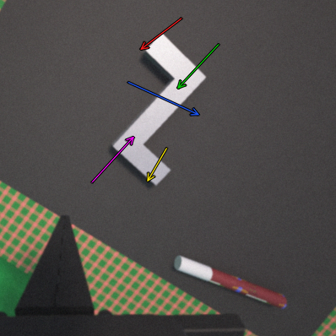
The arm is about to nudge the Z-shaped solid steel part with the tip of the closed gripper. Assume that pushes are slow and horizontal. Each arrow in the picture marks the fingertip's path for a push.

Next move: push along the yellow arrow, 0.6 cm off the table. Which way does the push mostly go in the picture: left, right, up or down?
down

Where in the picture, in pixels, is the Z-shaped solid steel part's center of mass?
(156, 111)

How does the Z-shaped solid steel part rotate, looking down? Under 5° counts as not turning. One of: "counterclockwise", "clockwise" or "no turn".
clockwise
